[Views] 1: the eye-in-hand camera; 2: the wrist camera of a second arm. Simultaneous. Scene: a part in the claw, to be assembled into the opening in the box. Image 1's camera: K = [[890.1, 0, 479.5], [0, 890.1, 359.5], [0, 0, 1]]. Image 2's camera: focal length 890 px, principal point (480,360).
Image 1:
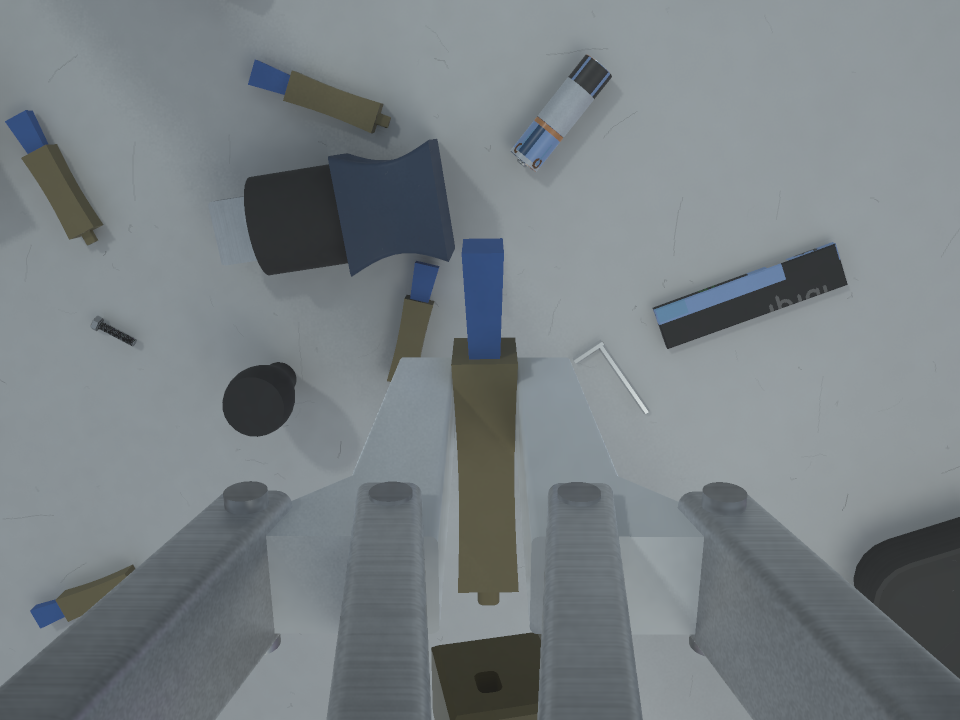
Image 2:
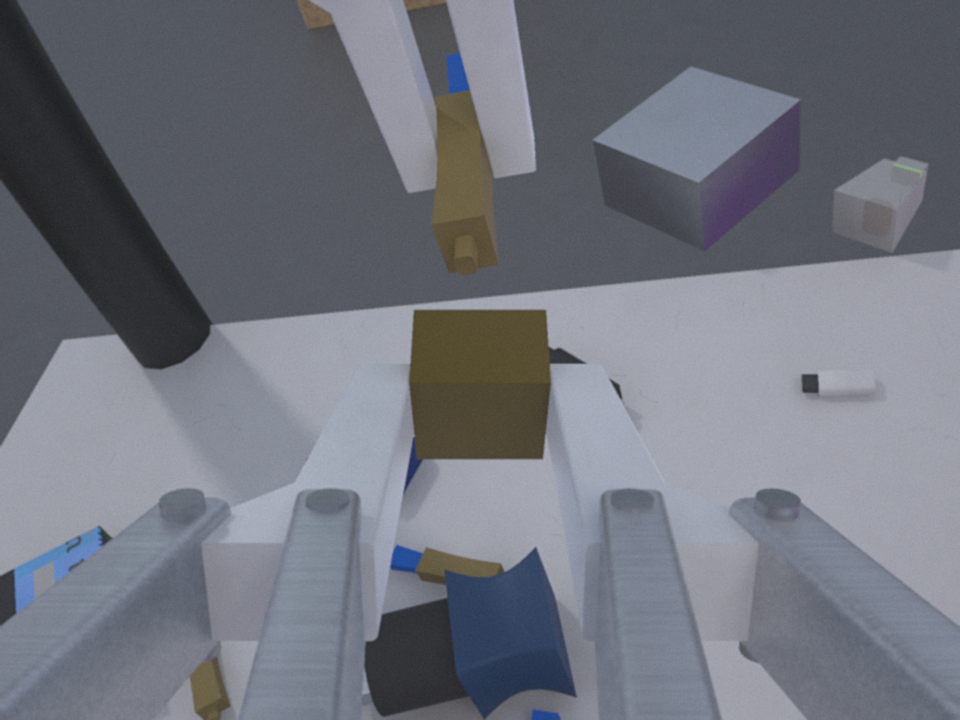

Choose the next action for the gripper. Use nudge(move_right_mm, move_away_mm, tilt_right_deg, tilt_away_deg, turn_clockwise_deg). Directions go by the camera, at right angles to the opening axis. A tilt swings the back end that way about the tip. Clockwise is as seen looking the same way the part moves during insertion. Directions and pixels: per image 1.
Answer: nudge(-0.1, -0.2, 1, 0, -12)
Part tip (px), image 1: (488,597)
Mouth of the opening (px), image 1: (488,681)
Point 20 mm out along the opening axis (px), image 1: (488,583)
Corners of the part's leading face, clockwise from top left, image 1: (477,589), (499,589), (499,605), (477,606)
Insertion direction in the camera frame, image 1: [0.00, 0.94, 0.33]
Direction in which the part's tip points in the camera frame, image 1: [0.02, 0.95, 0.33]
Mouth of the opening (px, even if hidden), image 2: (464,337)
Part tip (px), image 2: (466,265)
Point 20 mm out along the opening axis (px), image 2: (465,254)
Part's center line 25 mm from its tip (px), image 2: (465,176)
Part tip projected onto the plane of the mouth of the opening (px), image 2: (465,338)
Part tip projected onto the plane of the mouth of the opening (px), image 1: (488,681)

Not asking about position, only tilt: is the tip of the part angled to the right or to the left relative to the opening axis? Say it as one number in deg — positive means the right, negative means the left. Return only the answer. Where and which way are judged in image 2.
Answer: +1
